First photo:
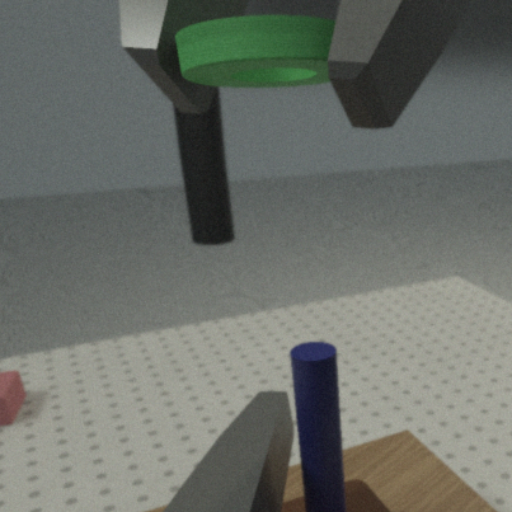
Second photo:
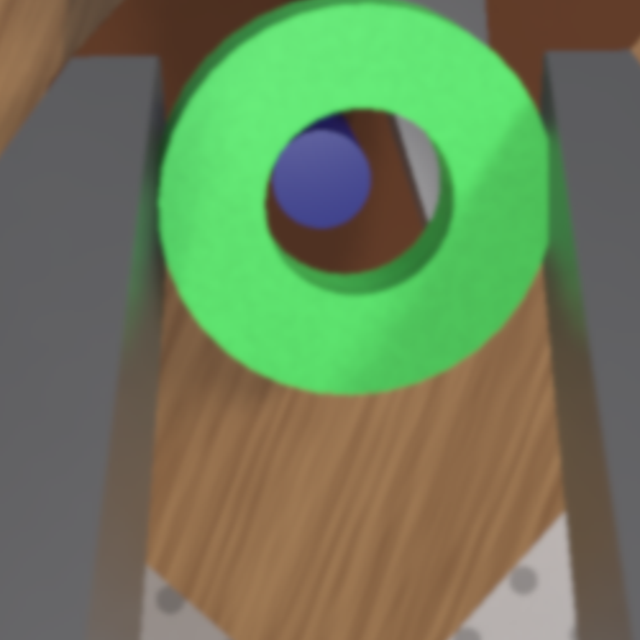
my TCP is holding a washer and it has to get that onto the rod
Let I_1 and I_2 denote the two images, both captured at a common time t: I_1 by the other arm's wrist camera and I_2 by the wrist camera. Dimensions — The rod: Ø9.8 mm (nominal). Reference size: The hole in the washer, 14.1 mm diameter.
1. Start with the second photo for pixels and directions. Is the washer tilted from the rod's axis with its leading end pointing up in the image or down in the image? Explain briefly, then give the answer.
Leading end at (348, 184)
10 mm back along its center line: (370, 216)
If it were straight, that would be at (353, 198)
The difference has a component of 18.6 px down in the image
At about 14.14 px/mm, that's 18.6 / 14.14 = 1.3 mm
Its rear end leans asin(1.3 / 10) = 7° that way, so its leading end points up in the image
Answer: up
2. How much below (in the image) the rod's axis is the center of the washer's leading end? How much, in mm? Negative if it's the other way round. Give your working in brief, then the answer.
Leading end at (348, 184), rod at (321, 179)
Gap along the axis ≈ 52.8 mm
Pushed straight on, it lands at (329, 131)
Its miss has a component of 47.4 px up in the image
Scale that way ≈ 9.87 px/mm
Offset = 47.4 / 9.87 = 4.8 mm
Answer: -4.8
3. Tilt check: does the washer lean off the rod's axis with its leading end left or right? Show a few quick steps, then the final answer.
Leading end at (348, 184)
10 mm back along its center line: (370, 216)
If it were straight, that would be at (353, 198)
The difference has a component of 16.8 px right
At about 14.16 px/mm, that's 16.8 / 14.16 = 1.2 mm
Its rear end leans asin(1.2 / 10) = 7° that way, so its leading end points left
Answer: left
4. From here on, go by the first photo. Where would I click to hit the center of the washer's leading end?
(274, 75)
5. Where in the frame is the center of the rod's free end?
(313, 350)
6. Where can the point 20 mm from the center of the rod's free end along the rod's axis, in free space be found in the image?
(306, 259)
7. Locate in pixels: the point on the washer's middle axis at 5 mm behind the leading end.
(270, 41)
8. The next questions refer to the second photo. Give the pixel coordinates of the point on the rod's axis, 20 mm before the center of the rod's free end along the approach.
(326, 200)
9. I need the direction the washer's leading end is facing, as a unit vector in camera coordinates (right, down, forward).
[-0.17, -0.15, 0.97]
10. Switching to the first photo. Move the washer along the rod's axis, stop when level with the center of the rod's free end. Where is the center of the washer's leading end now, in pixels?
(300, 359)
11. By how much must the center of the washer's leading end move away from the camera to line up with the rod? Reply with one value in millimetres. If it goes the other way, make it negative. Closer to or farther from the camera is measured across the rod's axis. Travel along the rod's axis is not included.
+3.9
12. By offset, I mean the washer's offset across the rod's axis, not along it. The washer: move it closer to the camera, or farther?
Farther
